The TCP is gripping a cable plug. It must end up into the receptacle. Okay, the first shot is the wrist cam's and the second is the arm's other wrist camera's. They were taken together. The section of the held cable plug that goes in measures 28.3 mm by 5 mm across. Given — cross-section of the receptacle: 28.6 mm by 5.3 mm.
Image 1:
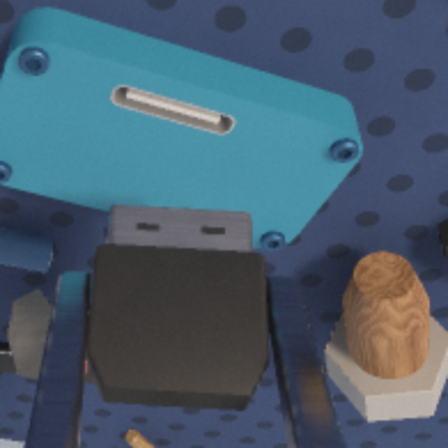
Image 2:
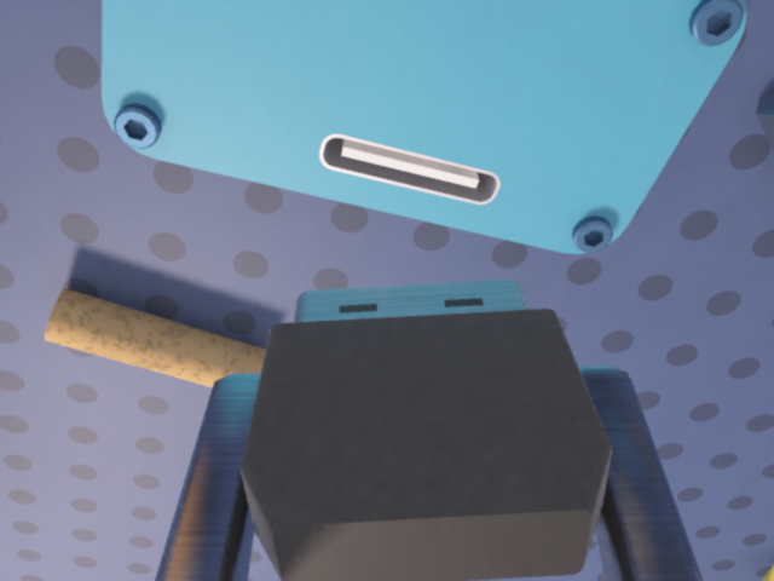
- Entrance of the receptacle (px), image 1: (173, 110)
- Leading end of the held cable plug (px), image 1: (180, 214)
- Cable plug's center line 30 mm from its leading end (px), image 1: (176, 359)
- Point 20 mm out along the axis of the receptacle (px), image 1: (173, 174)
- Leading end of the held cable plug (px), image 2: (409, 300)
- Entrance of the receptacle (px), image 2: (411, 170)
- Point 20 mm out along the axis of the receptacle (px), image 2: (416, 244)
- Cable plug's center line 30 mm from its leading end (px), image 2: (426, 484)
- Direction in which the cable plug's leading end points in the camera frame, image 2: [-0.03, -0.54, 0.84]
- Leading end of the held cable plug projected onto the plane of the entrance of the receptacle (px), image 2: (403, 173)
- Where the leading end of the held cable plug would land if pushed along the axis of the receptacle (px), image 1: (179, 109)
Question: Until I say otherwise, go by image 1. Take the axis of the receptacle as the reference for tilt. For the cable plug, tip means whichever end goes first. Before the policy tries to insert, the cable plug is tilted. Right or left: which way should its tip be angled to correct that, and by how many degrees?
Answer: Left, 2 degrees
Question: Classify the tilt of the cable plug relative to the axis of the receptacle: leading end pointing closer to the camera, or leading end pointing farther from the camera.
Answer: Closer
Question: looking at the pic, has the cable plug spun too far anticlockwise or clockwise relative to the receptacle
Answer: anticlockwise
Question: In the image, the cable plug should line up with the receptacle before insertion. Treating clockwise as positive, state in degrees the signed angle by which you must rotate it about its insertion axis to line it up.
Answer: +18°
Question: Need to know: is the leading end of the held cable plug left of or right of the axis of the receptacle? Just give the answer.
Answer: Right
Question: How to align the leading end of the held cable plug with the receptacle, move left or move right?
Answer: Left
